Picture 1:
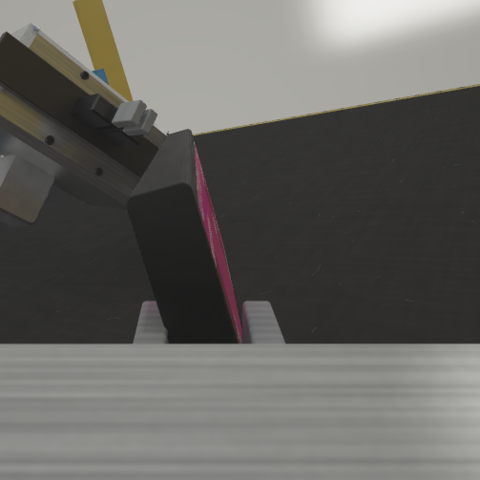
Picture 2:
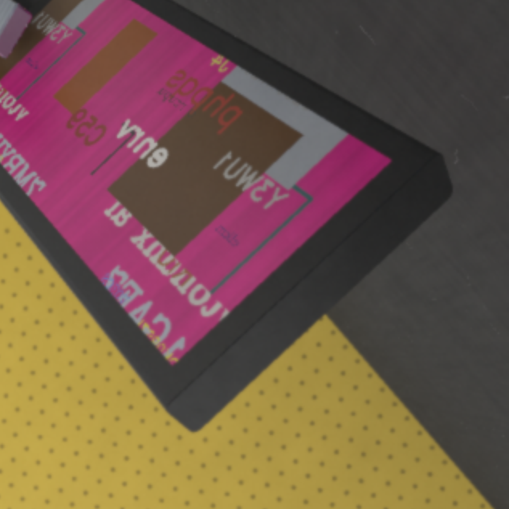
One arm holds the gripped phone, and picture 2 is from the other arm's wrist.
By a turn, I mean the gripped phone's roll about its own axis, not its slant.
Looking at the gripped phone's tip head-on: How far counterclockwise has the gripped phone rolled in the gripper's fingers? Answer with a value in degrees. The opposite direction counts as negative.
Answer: -16
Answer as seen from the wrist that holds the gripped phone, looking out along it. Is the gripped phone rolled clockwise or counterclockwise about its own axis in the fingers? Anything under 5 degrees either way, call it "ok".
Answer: counterclockwise
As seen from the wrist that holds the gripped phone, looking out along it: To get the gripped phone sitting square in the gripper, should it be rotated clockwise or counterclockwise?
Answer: clockwise
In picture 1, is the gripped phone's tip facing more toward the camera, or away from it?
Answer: away
